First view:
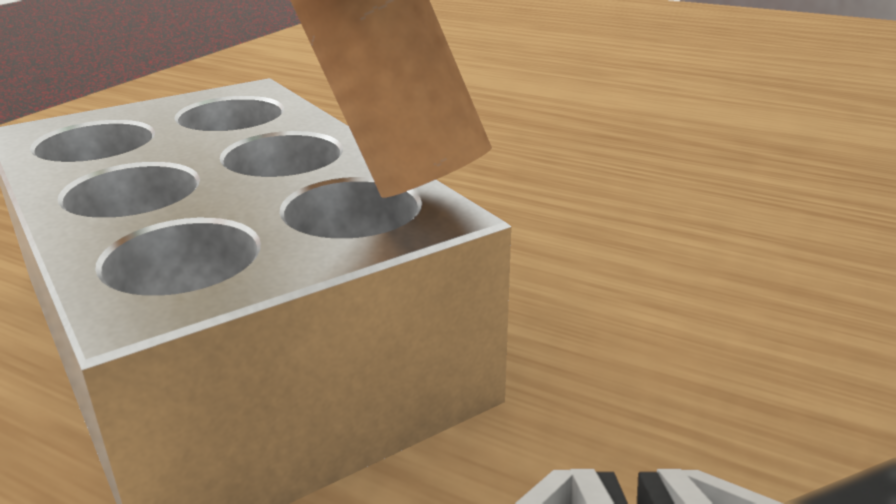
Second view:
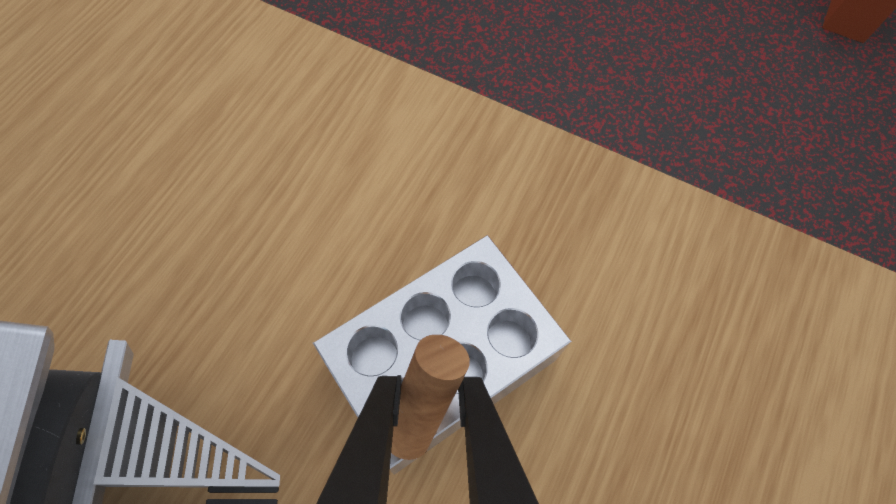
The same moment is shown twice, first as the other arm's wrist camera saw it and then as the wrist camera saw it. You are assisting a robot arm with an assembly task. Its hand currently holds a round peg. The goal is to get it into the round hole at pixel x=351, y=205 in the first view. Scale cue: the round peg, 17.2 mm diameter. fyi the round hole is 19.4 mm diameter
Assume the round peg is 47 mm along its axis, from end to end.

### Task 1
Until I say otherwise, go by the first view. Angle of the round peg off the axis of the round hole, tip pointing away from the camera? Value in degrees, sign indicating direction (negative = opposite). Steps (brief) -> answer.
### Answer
If it were straight, the round peg would be seen about 67° from end-on
It's seen about 84° from end-on
Its rear end leans 84 - 67 = 17° away from the camera, so its tip points toward the camera
=> -17

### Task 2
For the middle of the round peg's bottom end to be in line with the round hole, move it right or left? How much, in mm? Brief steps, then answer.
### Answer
Tip at [436, 171], round hole at [351, 205]
Gap along the axis ≈ 5.1 mm
Pushed straight in, it lands at [436, 203]
Its miss has a component of 85.6 px right
Scale that way ≈ 6.89 px/mm
Offset = 85.6 / 6.89 = 12.4 mm
=> 12.4 mm left

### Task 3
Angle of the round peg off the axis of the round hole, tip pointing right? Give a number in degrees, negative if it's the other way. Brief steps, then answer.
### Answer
Tip at [436, 171]
20 mm back along its center line: [377, 38]
If it were straight, that would be at [433, 29]
The difference has a component of 56.0 px left
At about 7.5 px/mm, that's 56.0 / 7.5 = 7.5 mm
Its rear end leans asin(7.5 / 20) = 22° that way, so its tip points right
=> 22
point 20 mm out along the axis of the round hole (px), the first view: [340, 69]
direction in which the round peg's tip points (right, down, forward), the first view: [0.40, 0.89, 0.21]
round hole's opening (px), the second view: [406, 404]
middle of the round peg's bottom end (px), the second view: [406, 437]
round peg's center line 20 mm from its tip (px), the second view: [420, 406]
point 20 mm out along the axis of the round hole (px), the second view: [404, 394]
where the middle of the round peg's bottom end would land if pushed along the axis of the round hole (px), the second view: [406, 438]

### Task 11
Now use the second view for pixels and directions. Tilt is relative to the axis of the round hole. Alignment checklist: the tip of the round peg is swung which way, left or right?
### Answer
left

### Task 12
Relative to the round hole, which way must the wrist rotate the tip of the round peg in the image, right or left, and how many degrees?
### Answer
Right, 15 degrees
